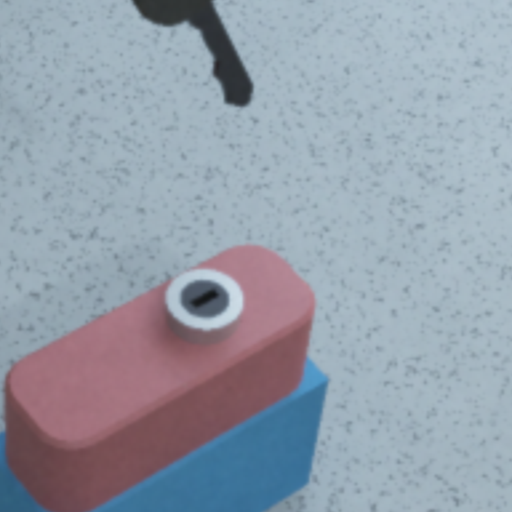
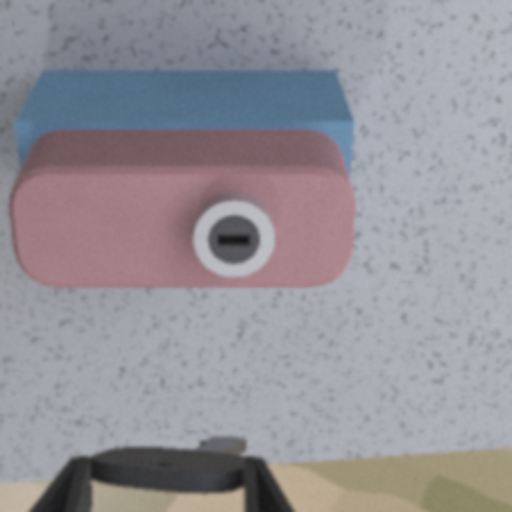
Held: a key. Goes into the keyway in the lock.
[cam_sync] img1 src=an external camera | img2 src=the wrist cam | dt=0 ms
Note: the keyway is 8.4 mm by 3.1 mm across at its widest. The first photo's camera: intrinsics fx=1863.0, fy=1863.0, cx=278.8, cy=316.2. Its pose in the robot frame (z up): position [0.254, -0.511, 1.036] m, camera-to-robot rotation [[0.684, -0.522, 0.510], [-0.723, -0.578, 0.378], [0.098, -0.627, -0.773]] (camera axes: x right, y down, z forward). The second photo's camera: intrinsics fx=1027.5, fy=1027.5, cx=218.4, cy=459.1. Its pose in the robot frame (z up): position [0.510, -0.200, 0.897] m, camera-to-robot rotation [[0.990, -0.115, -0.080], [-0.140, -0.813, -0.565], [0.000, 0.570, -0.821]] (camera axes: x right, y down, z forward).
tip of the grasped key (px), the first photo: (244, 103)
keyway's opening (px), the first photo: (204, 298)
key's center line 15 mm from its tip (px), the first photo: (218, 52)
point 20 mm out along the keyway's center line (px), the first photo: (209, 250)
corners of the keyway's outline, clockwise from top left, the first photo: (188, 301), (213, 288), (220, 295), (195, 309)
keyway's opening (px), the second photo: (234, 239)
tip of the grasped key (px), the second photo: (231, 442)
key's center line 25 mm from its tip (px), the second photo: (196, 457)
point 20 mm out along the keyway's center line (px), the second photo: (235, 272)
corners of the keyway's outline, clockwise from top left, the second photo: (217, 234), (250, 234), (250, 245), (217, 245)
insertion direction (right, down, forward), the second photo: [0.00, -0.57, 0.82]
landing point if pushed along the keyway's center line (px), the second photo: (228, 269)
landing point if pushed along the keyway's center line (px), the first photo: (219, 320)
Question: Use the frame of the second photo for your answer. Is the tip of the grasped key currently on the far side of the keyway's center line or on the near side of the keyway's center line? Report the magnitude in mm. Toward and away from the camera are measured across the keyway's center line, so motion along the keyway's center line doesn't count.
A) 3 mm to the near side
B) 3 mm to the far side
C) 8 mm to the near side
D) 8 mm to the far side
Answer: D
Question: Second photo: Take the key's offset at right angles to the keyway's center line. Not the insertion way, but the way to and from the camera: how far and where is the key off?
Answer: 8 mm too far from the camera
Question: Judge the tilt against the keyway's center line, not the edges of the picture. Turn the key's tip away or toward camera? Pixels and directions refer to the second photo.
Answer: toward
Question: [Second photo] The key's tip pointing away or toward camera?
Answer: away
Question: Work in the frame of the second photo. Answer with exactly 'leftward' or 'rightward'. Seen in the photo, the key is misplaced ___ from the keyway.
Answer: leftward
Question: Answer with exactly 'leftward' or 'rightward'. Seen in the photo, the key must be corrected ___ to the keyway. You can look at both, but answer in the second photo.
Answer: rightward
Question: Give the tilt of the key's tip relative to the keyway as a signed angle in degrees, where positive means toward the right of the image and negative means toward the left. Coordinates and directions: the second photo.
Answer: +14°
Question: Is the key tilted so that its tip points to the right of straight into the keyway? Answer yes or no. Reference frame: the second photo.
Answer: yes
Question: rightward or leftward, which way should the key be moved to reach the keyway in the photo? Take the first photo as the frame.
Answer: leftward
